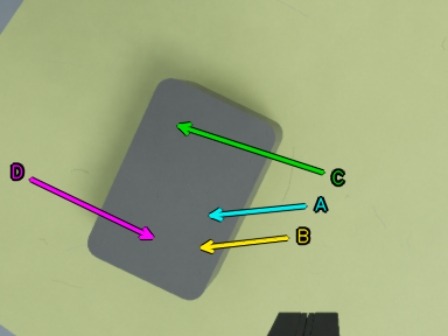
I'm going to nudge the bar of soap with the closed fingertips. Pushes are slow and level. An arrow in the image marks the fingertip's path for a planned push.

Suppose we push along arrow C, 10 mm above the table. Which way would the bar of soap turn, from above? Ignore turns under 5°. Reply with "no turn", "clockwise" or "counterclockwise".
counterclockwise

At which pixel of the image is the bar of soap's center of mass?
(189, 186)

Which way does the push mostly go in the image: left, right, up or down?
left
